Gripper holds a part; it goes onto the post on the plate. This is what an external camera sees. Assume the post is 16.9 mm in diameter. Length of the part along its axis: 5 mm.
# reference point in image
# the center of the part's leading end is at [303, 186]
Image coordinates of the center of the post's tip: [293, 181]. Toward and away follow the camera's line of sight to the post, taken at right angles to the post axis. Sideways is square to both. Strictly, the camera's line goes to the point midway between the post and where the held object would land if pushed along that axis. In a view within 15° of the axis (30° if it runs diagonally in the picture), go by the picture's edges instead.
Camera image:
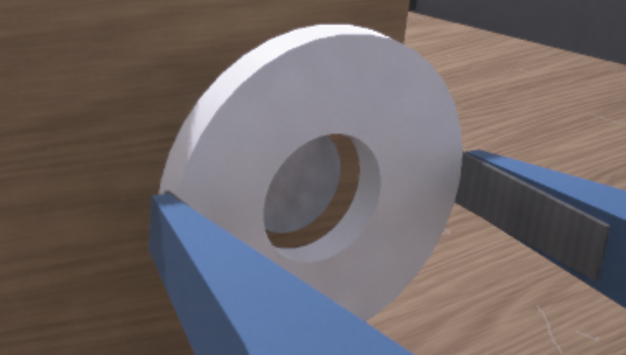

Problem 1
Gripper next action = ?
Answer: It's lined up and straight, so slide it straight on.
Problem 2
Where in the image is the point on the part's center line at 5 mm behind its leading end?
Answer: [321, 198]
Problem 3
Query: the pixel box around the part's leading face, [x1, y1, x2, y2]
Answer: [156, 24, 439, 334]
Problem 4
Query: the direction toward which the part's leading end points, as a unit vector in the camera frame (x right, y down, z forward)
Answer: [-0.38, -0.43, 0.82]
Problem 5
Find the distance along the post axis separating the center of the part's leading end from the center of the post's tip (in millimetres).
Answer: 2.7
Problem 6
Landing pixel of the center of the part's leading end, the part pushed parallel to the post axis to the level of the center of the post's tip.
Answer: [293, 180]
